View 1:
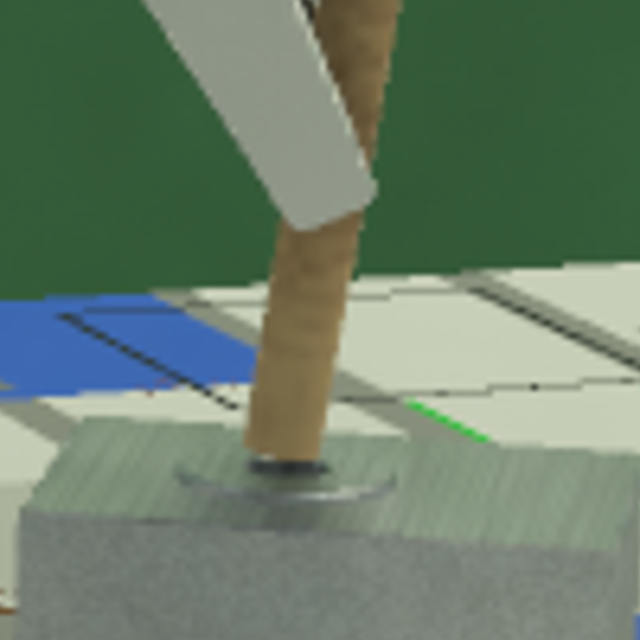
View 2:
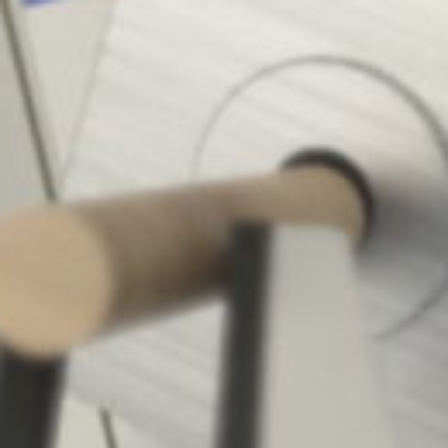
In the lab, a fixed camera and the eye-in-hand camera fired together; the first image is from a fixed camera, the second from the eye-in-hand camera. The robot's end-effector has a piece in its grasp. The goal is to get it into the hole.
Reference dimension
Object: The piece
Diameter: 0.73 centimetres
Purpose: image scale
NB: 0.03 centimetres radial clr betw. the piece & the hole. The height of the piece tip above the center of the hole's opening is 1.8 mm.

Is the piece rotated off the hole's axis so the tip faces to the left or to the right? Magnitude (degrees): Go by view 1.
7 deg left

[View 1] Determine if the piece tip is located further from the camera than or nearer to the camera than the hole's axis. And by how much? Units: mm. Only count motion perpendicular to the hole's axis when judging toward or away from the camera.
0 mm

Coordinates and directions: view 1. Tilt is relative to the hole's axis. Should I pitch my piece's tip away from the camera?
No.

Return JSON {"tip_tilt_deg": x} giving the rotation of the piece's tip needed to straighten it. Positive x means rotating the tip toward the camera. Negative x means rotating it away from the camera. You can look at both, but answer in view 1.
{"tip_tilt_deg": 5}

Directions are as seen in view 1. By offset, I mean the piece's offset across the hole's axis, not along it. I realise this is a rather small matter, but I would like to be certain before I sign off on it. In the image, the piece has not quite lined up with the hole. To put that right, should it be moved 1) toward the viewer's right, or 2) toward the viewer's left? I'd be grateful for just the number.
1

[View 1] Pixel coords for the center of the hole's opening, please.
[287, 466]

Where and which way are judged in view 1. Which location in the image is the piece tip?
[281, 447]

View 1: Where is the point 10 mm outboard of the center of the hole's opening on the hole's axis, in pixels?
[291, 360]

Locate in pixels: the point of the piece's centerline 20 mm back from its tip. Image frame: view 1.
[317, 240]

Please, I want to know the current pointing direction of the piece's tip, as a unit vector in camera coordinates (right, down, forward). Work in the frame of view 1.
[-0.17, 0.89, 0.42]

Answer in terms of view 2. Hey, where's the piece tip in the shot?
[312, 219]

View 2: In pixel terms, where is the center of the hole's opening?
[320, 205]

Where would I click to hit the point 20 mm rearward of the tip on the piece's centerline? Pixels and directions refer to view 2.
[213, 241]

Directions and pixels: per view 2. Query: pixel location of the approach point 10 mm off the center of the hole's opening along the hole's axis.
[260, 229]

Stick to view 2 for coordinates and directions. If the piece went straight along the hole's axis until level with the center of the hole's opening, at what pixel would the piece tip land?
[323, 215]

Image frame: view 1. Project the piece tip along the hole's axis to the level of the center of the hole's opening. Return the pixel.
[280, 467]
